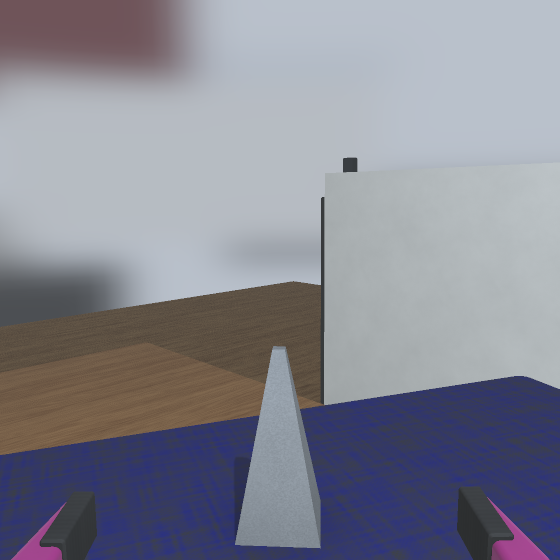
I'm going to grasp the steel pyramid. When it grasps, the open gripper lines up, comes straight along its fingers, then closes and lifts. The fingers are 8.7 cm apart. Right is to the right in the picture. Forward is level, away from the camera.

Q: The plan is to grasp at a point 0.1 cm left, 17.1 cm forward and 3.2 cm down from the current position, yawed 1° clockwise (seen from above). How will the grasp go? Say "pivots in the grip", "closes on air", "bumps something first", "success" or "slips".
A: success
